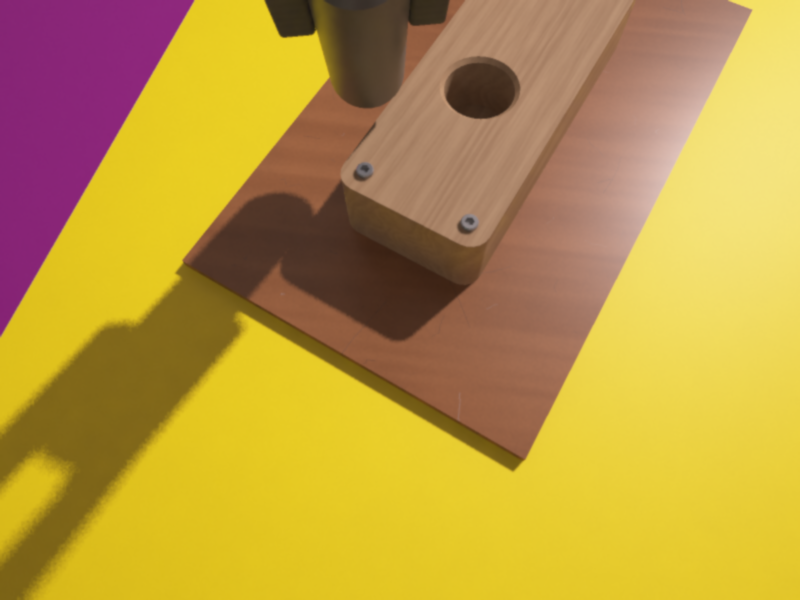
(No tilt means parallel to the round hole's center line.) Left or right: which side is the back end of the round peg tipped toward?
Right

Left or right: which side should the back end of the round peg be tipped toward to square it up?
Left

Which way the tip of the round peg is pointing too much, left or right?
It points too much to the left.

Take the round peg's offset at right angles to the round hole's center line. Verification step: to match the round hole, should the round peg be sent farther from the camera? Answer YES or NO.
YES

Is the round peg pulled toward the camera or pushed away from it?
pulled

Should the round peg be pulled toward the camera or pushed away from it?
pushed

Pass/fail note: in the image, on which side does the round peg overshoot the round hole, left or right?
Left

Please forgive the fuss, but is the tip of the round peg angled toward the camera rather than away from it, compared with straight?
No

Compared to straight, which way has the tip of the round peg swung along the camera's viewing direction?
Away from the camera
